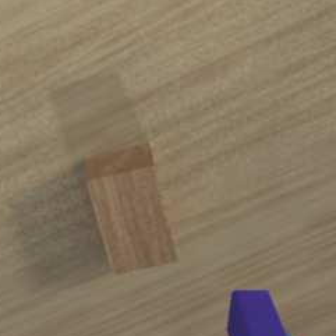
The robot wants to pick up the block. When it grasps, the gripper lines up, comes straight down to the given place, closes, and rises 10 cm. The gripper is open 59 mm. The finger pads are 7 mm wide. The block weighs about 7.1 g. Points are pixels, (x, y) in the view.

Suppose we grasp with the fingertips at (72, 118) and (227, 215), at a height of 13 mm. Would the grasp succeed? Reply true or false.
false
